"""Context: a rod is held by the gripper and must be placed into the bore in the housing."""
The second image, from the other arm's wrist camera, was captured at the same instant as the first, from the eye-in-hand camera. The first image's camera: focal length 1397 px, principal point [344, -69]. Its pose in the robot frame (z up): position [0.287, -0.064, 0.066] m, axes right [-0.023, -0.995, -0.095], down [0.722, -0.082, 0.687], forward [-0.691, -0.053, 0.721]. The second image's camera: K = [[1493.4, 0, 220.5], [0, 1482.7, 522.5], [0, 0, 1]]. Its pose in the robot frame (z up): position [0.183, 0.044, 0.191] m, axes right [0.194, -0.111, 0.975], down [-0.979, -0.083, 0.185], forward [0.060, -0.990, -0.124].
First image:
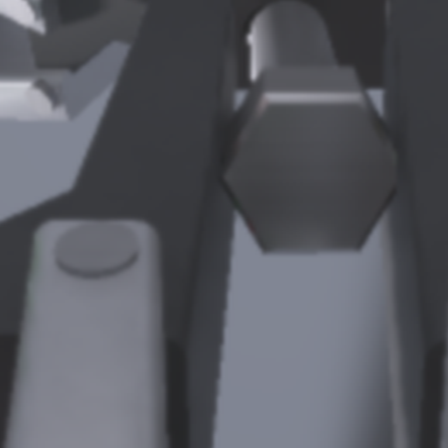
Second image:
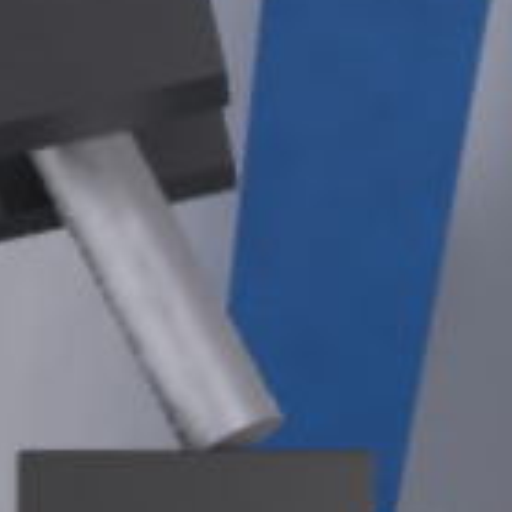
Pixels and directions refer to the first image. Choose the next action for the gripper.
Swing the rod's rear end 3° left and 27° farther from the camera, pivoting on its tip. Shift the rod 0.7 mm left and 1.1 mm farther from the camera. Then push it straight in.
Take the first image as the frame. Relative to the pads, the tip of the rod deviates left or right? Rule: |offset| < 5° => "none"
none
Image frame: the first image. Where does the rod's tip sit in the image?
[288, 36]
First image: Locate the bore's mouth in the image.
[282, 33]
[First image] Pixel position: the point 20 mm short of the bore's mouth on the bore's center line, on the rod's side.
[273, 169]
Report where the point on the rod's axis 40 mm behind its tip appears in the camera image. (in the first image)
[308, 152]
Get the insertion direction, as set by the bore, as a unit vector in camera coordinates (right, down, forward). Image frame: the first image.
[0.00, -0.57, 0.82]
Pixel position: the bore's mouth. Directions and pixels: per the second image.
[250, 465]
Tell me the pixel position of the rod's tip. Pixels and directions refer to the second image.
[236, 442]
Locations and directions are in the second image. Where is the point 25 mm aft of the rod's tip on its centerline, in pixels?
[91, 165]
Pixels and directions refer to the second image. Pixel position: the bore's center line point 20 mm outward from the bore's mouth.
[248, 205]
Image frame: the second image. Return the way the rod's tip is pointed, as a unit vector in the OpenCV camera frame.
[0.45, 0.88, -0.16]
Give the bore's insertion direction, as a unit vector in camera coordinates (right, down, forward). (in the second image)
[0.01, 1.00, -0.08]
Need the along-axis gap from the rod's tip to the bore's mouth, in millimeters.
1.9 mm
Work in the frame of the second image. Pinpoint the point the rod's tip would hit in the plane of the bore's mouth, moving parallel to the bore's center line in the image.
[236, 467]
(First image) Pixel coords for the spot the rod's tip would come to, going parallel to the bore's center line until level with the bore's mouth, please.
[289, 25]
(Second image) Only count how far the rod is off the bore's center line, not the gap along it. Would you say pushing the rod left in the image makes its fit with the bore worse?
Yes
